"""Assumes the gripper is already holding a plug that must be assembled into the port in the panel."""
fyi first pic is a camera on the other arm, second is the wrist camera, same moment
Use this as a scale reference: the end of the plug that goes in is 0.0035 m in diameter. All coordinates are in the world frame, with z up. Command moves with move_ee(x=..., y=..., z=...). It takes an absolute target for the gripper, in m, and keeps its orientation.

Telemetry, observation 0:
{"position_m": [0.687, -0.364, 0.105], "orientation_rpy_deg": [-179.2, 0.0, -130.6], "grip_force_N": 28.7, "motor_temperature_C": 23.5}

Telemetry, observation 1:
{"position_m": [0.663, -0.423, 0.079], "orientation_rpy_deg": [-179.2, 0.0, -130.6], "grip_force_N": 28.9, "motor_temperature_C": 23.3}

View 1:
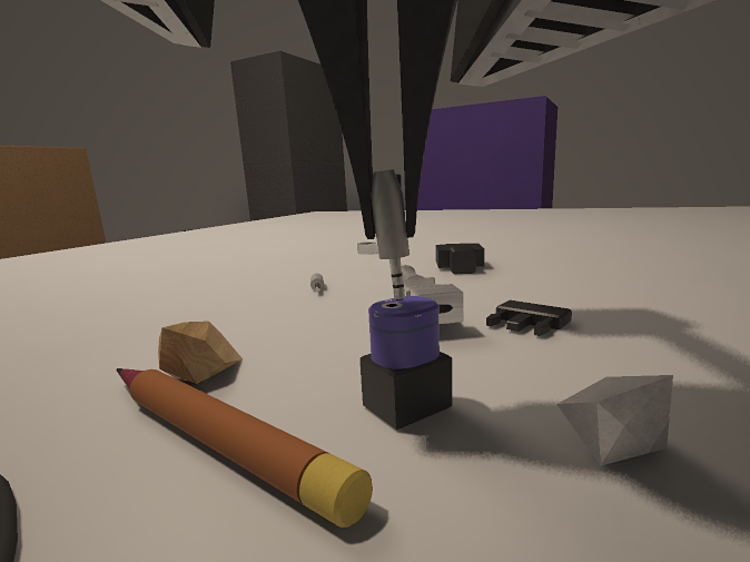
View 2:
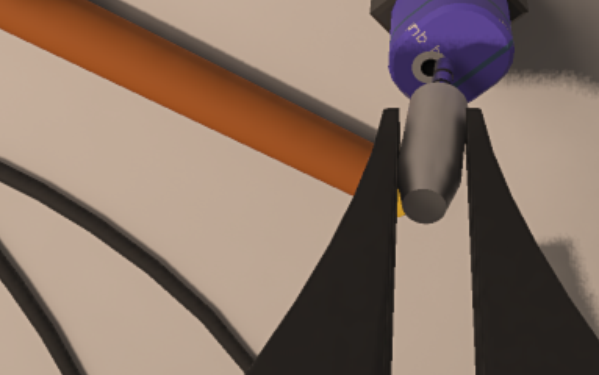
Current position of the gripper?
[0.663, -0.423, 0.079]

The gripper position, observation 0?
[0.687, -0.364, 0.105]
